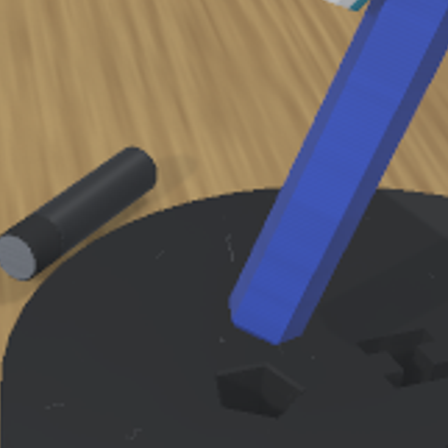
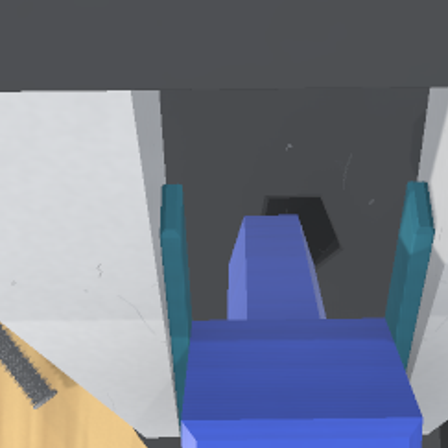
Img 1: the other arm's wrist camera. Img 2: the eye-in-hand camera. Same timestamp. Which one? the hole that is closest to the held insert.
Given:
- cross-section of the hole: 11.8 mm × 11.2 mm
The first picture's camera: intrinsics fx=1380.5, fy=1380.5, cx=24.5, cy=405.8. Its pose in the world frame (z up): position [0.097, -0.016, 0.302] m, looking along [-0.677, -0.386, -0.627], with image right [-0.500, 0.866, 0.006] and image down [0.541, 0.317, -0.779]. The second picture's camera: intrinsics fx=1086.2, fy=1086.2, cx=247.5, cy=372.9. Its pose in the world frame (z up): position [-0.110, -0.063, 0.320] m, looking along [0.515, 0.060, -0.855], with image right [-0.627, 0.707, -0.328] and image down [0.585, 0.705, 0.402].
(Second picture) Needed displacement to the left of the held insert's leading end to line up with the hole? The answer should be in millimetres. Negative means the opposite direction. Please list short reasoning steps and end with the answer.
Tip at (270, 249), hole at (296, 234)
Gap along the axis ≈ 10.1 mm
Pushed straight in, it lands at (294, 226)
Its miss has a component of 2.8 px to the left
Scale that way ≈ 7.12 px/mm
Offset = 2.8 / 7.12 = 0.4 mm
Answer: -0.4
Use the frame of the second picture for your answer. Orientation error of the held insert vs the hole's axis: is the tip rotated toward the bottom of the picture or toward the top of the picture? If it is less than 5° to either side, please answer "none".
none
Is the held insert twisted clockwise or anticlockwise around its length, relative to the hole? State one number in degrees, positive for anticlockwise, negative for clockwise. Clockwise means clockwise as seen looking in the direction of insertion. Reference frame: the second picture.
-6
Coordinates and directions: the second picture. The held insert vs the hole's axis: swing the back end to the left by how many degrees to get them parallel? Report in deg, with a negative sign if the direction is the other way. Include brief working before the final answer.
Tip at (270, 249)
50 mm back along its center line: (288, 411)
If it were straight, that would be at (94, 422)
The difference has a component of 184.1 px to the right
At about 10.91 px/mm, that's 184.1 / 10.91 = 16.9 mm
Its back end leans asin(16.9 / 50) = 20° that way, so its tip points to the left
Answer: 20
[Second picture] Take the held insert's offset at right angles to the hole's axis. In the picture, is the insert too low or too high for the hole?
It's too high in the picture.
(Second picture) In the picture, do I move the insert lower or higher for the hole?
Move it lower in the picture.
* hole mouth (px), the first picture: (257, 389)
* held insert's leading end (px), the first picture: (260, 325)
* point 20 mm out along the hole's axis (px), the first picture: (274, 267)
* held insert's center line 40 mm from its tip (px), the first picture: (397, 46)
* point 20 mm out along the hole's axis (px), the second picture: (248, 283)
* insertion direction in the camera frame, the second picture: [0.33, -0.40, 0.85]
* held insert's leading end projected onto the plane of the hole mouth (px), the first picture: (252, 384)
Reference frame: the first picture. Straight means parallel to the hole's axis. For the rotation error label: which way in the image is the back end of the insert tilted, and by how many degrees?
Right, 17°
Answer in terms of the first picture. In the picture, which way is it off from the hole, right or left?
left
